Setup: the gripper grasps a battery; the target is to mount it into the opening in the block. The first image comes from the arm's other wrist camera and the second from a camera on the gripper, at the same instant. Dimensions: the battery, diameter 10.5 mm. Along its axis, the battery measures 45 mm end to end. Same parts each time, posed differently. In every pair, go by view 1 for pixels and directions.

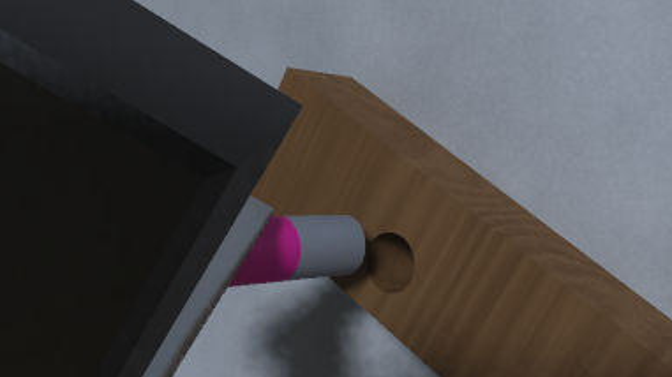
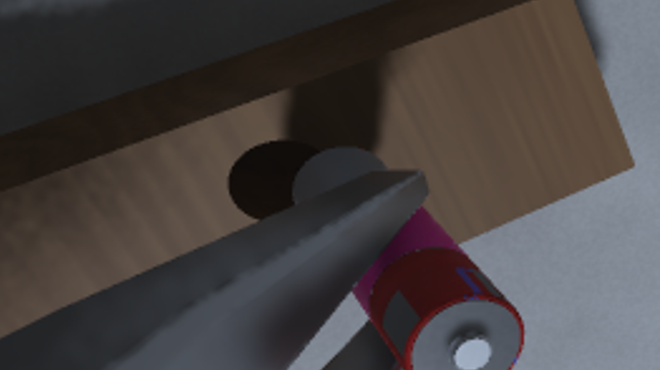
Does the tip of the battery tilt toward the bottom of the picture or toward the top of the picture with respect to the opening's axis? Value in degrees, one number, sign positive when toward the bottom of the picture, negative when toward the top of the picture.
3
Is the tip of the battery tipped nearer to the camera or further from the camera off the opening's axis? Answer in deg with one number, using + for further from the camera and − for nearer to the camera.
-7

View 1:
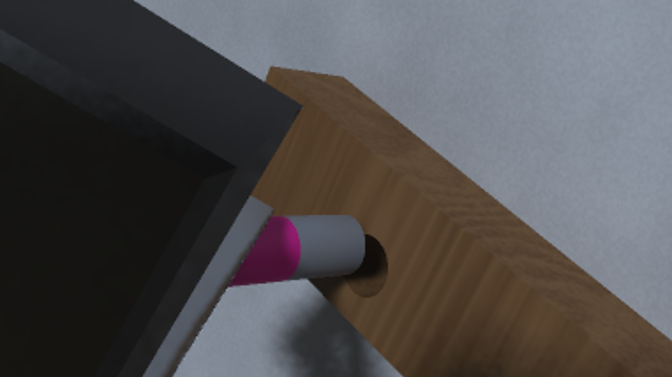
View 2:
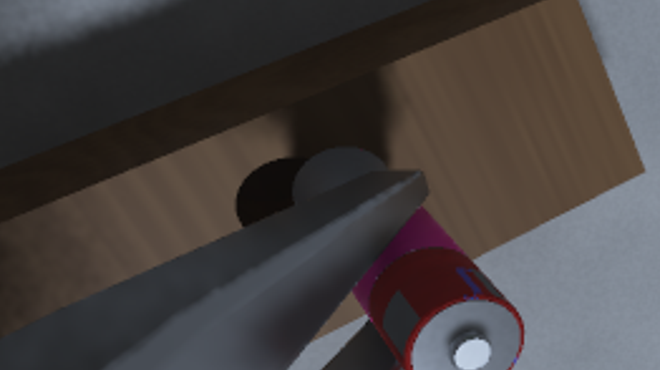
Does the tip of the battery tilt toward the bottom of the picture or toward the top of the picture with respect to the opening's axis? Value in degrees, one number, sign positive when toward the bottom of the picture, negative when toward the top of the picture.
2
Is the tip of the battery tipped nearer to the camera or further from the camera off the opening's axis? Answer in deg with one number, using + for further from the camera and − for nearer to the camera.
-1

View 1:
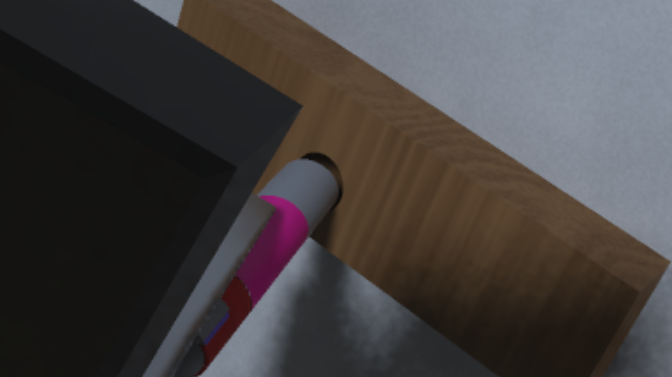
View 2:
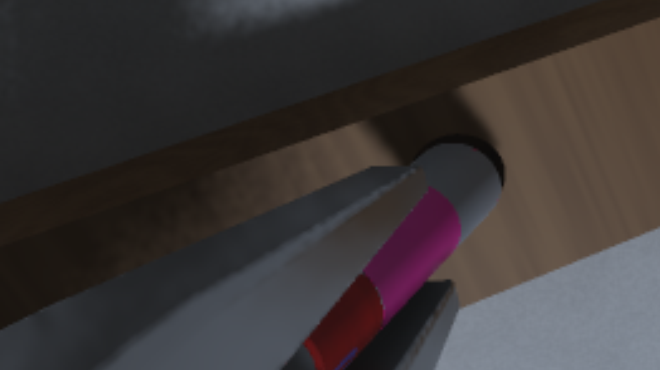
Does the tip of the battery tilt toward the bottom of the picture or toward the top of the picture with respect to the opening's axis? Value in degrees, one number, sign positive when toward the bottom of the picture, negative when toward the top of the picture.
-21
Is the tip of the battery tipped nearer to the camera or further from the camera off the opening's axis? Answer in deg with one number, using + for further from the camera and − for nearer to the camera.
12
